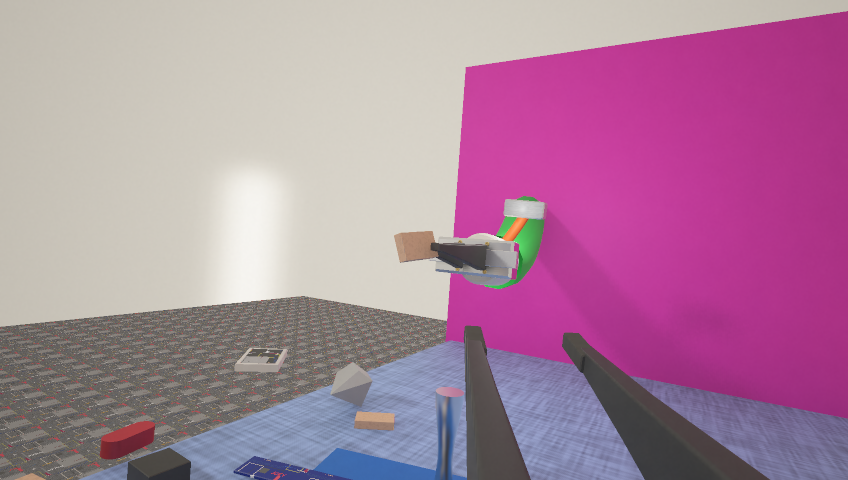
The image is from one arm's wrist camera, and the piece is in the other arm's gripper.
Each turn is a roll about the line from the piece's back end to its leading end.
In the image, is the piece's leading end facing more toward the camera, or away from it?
toward
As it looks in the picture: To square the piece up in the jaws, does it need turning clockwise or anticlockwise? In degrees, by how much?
clockwise, 18.8 deg
